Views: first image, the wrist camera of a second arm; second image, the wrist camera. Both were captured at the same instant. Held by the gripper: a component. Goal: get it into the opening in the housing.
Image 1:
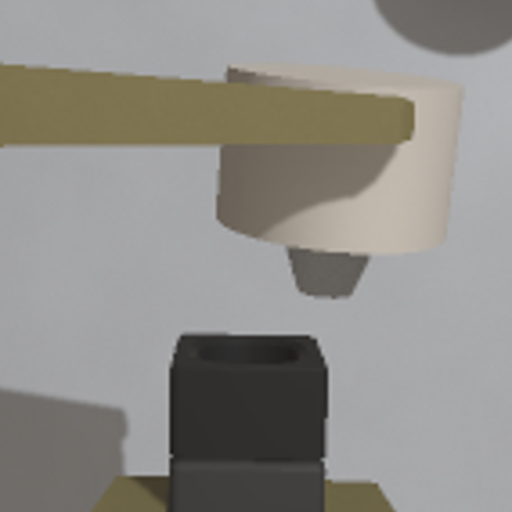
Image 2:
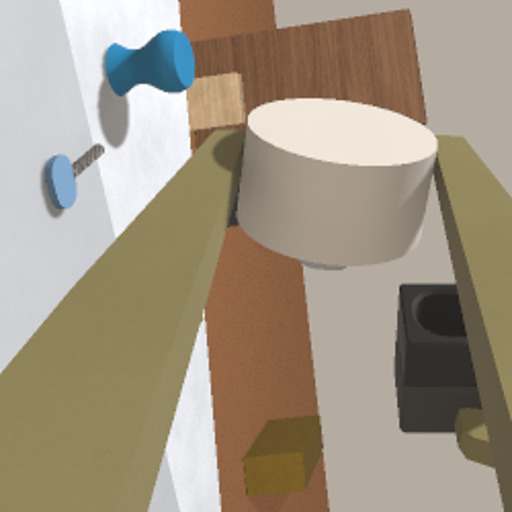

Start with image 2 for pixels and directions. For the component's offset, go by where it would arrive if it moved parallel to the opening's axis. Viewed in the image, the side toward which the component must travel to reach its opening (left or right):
Right

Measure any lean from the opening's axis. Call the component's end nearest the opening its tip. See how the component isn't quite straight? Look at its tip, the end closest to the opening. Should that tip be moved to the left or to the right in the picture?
Right

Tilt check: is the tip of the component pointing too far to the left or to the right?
left

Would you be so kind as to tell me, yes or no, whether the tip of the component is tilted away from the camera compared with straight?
No

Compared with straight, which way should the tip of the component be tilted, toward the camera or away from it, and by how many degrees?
Away from the camera, 4°

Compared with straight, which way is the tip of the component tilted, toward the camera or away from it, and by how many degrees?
Toward the camera, 4°

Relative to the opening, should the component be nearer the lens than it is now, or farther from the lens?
Nearer
